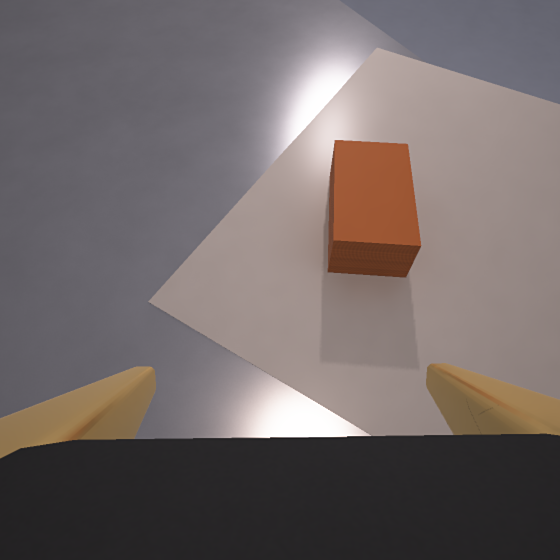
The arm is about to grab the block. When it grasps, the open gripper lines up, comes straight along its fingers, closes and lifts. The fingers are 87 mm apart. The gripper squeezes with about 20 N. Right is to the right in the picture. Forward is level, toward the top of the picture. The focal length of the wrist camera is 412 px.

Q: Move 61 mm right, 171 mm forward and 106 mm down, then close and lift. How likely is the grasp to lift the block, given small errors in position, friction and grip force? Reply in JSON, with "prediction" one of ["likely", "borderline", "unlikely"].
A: {"prediction": "likely"}
